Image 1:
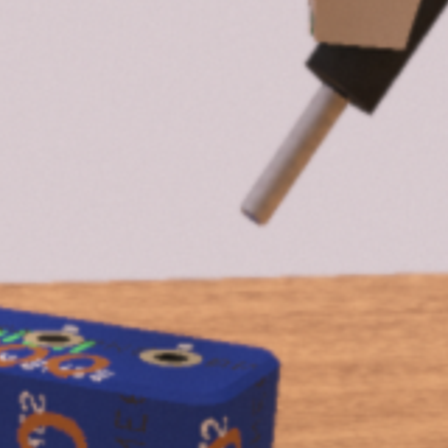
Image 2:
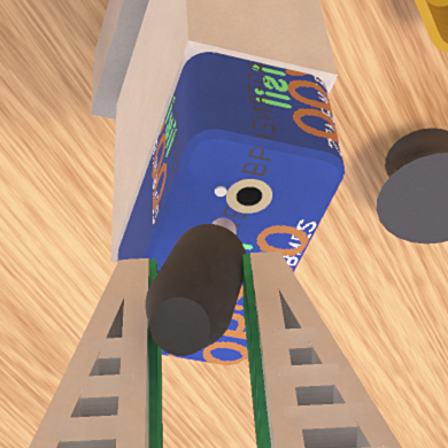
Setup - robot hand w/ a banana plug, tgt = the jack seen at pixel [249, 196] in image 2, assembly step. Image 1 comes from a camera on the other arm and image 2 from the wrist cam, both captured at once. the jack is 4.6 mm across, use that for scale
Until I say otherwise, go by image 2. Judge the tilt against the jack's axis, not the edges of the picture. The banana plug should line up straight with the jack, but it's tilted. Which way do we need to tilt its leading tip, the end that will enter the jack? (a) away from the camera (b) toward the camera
b
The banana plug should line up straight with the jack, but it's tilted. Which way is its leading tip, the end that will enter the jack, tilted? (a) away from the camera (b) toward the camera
a
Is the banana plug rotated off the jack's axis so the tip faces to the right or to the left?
Right
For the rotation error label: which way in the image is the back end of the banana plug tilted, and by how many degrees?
Left, 6.3°
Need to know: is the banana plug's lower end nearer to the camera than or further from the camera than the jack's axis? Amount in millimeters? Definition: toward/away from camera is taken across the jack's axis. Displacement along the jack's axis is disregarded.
Nearer, 9 mm
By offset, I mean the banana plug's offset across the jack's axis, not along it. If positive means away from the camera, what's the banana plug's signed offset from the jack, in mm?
-9 mm
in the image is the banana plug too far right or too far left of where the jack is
too far left
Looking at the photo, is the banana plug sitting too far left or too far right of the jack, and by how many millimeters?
Too far left, 5 mm
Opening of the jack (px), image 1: [170, 357]
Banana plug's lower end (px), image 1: [250, 219]
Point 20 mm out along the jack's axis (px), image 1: [180, 191]
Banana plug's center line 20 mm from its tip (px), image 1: [348, 74]
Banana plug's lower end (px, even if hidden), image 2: [223, 229]
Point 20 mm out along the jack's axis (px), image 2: [259, 283]
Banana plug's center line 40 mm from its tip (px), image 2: [186, 311]
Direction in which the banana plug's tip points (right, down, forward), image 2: [0.14, -0.16, 0.98]
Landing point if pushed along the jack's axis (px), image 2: [217, 159]
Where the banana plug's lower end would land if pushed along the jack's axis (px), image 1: [239, 352]
